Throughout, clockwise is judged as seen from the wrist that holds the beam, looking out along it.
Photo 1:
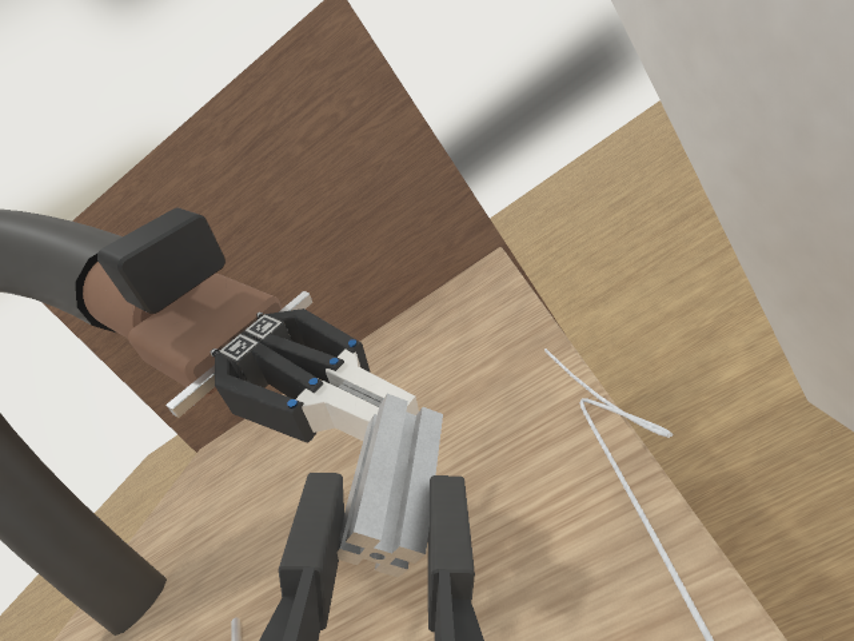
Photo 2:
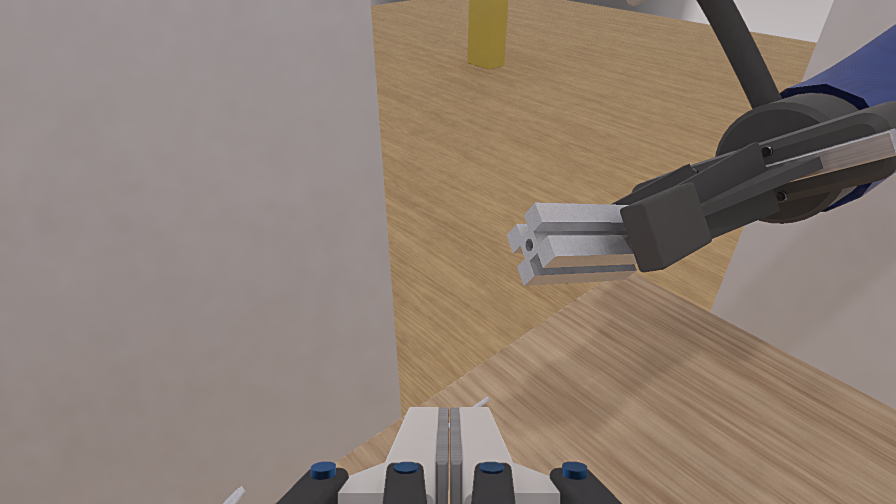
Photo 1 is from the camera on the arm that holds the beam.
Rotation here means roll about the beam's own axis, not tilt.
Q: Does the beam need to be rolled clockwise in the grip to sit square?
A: no

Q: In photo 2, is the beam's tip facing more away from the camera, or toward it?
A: toward
